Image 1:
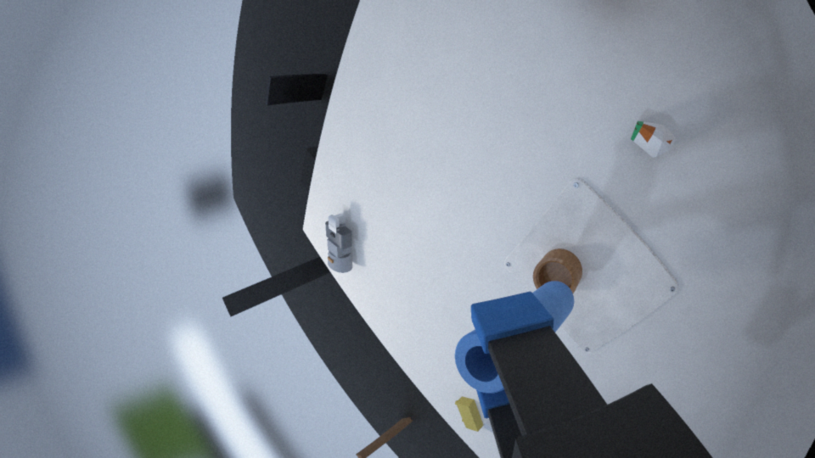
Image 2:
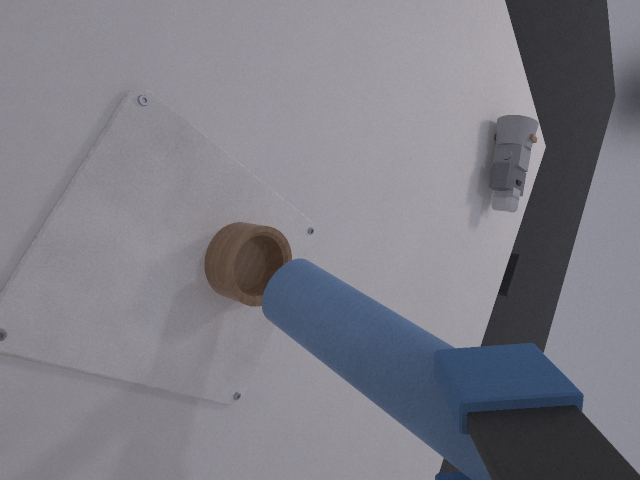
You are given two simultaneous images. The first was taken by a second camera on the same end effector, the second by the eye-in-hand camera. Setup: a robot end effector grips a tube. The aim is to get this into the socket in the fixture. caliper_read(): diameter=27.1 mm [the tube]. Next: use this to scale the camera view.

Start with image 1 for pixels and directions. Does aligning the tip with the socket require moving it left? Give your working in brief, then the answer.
Tip at [554, 301], socket at [554, 280]
Gap along the axis ≈ 29.8 mm
Pushed straight in, it lands at [567, 280]
Its miss has a component of 11.3 px right
Scale that way ≈ 1.28 px/mm
Offset = 11.3 / 1.28 = 8.8 mm
So: Yes
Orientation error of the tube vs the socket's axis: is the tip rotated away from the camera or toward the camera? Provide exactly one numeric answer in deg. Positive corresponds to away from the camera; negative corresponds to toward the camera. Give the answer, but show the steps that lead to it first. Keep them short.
If it were straight, the tube would be seen about 36° from end-on
It's seen about 22° from end-on
Its tail end leans 36 - 22 = 14° toward the camera, so its tip points away from the camera
So: 14
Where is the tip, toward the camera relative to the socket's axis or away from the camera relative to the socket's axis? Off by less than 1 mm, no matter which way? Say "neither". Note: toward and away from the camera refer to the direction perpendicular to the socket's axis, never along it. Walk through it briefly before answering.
Image 1: tip at [554, 301], socket at [554, 280]
Image 2: tip at [289, 290], socket at [262, 266]
Let g be the gap along the axis, d the offset away from image 1's camera, and s the offset to the right in image 1
s ≈ 8.8 mm
In image 1 it looks 10.9 mm out along the axis: 0.54 g + 0.84 d - 0.03 s = 10.9
In image 2 it looks 12.7 mm out along the axis: 0.65 g - 0.02 d - 0.76 s = 12.7
Solving: g = 29.7 mm, d = -5.8 mm
So: Toward
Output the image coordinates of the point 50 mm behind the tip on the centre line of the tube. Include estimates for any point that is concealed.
[527, 326]
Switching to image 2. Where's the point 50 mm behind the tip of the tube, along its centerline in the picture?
[396, 363]
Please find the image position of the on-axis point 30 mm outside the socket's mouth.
[309, 279]
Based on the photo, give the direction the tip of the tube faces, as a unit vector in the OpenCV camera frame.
[-0.70, -0.38, 0.60]
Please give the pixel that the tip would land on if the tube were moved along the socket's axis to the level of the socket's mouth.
[243, 276]
